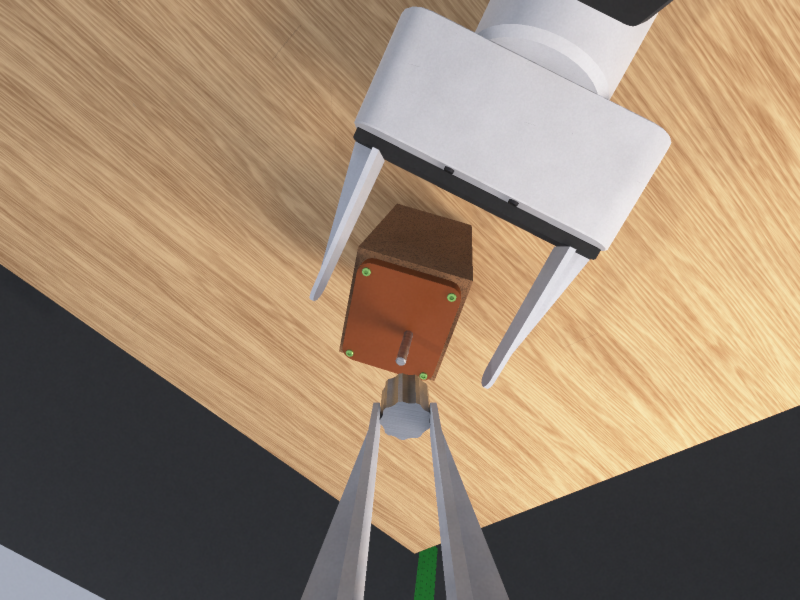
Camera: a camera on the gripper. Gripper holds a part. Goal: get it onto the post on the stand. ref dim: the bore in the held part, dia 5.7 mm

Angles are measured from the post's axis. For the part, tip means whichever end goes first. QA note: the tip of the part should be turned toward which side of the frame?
Right
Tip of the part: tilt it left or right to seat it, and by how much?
Right by 9°
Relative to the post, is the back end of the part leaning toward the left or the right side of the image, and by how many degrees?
Toward the right side, 9 degrees
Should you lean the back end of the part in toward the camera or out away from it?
away
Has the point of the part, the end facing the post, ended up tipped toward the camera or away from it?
Away from it
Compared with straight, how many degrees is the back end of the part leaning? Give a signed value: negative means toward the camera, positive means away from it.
-4°
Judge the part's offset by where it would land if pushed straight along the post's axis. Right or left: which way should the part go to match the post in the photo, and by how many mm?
Left, 6.0 mm
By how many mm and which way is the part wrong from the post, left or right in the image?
6.0 mm right
